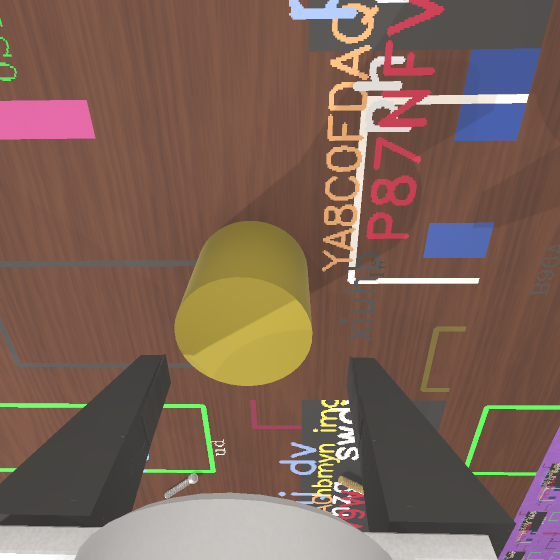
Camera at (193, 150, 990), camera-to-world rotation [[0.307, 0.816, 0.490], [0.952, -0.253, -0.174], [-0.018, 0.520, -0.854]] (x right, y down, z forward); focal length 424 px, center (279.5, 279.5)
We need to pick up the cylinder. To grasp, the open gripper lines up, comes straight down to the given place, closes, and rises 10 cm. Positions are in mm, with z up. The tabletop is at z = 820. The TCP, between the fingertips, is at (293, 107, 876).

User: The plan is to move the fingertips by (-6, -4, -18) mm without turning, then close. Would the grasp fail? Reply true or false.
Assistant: false
